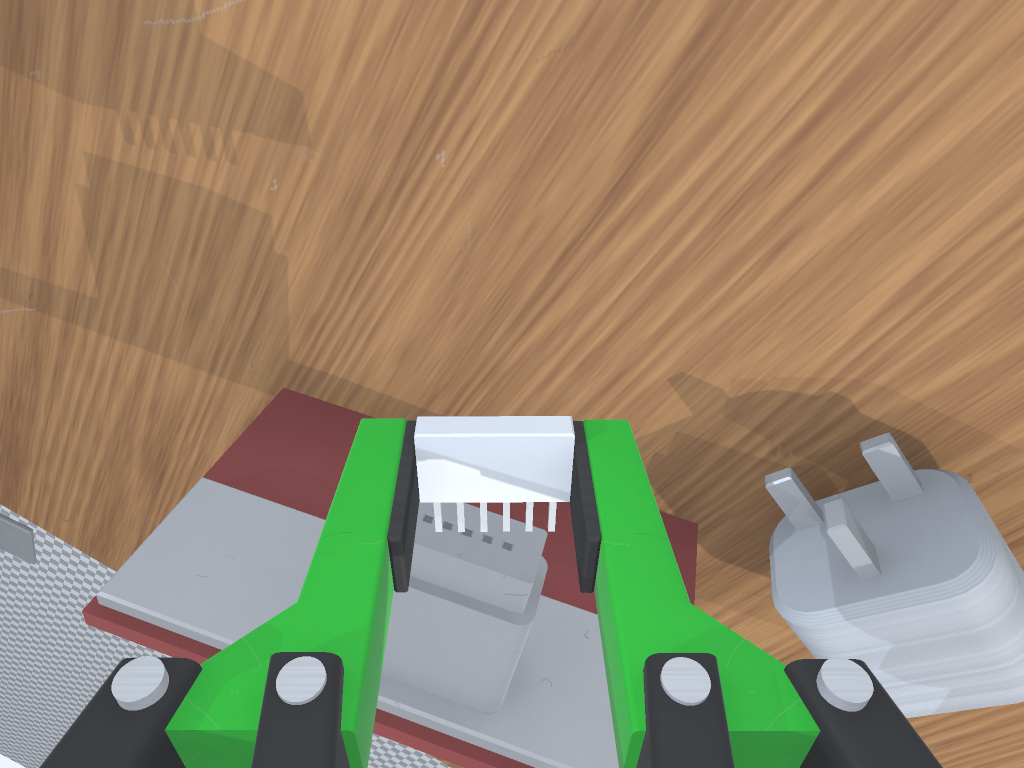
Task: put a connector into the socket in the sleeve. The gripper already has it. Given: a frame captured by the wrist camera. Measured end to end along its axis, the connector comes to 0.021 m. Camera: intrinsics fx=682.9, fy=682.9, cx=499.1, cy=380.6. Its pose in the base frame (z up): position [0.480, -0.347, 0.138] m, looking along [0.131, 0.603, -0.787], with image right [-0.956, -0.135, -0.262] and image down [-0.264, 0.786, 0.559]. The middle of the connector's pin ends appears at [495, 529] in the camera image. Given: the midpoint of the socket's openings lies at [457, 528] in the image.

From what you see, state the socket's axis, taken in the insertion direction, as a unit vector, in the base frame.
[0.05, 1.00, 0.00]
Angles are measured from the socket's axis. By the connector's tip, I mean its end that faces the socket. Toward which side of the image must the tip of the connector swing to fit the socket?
Left
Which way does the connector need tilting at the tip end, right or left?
Left
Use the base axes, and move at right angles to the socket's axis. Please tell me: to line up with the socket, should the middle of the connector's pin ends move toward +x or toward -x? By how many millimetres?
+x, 6.2 mm
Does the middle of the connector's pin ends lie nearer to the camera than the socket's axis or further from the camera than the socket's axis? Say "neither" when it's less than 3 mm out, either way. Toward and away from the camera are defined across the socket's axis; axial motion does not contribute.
nearer
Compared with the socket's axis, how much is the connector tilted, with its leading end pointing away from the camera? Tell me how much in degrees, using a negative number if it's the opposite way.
-2
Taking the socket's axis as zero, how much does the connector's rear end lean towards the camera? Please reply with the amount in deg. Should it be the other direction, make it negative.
-2
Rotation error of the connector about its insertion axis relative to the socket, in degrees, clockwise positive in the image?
-15
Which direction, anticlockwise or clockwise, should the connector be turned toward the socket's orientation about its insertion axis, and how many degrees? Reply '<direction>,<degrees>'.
clockwise,15
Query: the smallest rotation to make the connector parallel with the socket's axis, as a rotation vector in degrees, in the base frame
[-1, 0, -11]
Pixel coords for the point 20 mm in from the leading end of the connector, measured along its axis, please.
[494, 428]
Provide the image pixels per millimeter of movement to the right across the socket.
6.0
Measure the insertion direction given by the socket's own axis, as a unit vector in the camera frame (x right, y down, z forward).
[-0.18, 0.77, 0.61]
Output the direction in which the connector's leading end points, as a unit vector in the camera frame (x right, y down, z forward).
[0.00, 0.83, 0.56]
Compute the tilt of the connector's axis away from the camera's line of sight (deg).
43 deg
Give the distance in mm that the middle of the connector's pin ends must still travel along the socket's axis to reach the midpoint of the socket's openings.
6.4 mm
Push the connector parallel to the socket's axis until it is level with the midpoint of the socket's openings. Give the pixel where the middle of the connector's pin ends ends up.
[488, 554]
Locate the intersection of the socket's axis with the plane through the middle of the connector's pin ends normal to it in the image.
[463, 502]
